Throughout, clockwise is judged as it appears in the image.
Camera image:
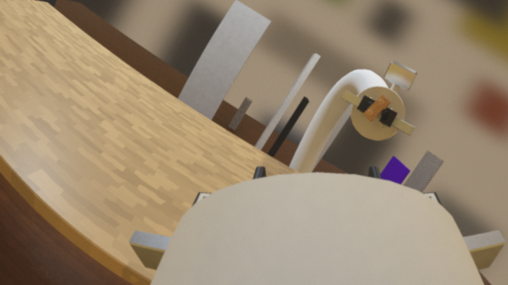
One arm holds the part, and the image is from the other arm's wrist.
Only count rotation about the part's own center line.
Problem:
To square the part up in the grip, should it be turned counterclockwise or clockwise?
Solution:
Counterclockwise
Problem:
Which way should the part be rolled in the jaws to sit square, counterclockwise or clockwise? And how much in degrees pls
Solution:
Counterclockwise, 17°
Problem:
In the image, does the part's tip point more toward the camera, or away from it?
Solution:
Toward
